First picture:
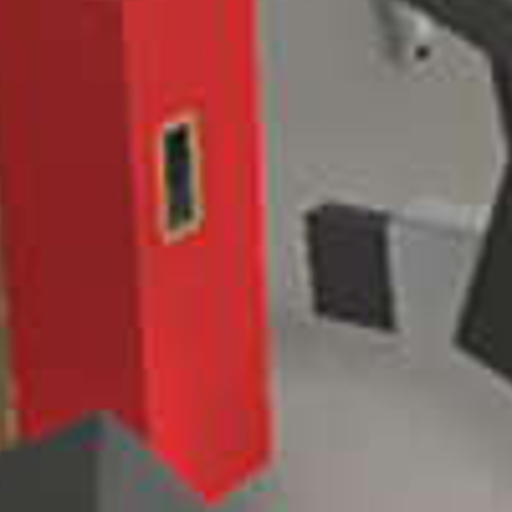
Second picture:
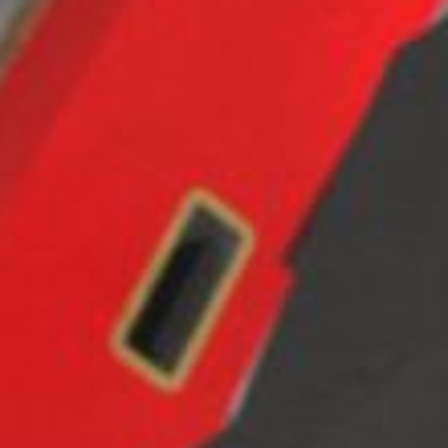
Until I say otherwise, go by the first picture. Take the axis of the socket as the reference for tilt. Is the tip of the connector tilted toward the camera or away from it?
away

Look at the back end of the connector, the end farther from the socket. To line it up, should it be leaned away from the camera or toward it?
Away

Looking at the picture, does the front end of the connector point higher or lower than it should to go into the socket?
lower

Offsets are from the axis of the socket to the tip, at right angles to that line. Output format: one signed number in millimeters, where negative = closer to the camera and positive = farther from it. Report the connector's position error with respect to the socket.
2.8

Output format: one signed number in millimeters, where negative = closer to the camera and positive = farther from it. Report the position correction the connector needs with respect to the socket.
-2.8

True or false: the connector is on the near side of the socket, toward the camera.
False

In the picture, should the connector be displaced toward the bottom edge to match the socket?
No
